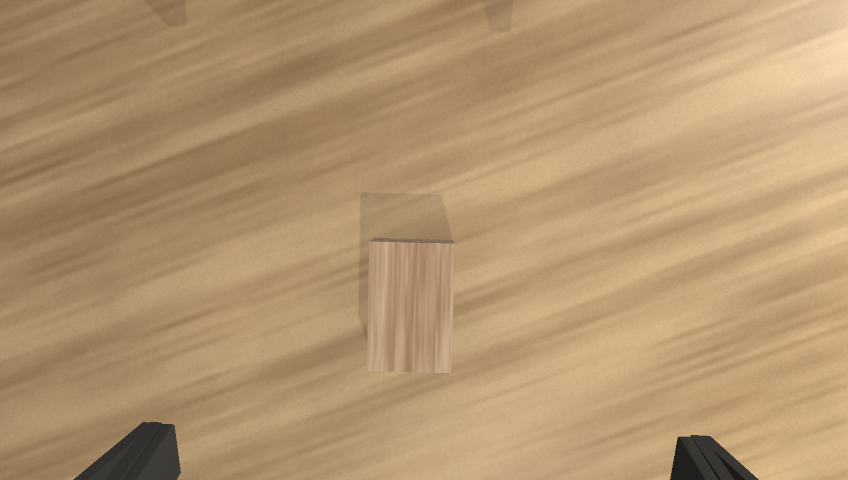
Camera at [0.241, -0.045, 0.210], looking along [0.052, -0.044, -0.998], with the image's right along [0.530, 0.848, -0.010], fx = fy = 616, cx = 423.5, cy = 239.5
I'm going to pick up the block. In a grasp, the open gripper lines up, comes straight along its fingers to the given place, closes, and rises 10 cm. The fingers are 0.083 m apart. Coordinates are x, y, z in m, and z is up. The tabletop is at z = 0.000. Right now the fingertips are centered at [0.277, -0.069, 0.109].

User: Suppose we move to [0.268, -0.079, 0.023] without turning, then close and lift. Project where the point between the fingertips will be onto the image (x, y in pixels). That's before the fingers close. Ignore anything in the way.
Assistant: [382, 330]

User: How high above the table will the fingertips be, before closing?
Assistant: 0.023 m

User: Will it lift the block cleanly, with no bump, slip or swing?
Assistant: No

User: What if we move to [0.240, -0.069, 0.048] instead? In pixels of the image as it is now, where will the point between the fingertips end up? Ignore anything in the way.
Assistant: [352, 242]

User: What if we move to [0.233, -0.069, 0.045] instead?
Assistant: [340, 220]

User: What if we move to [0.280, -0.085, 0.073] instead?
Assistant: [374, 436]
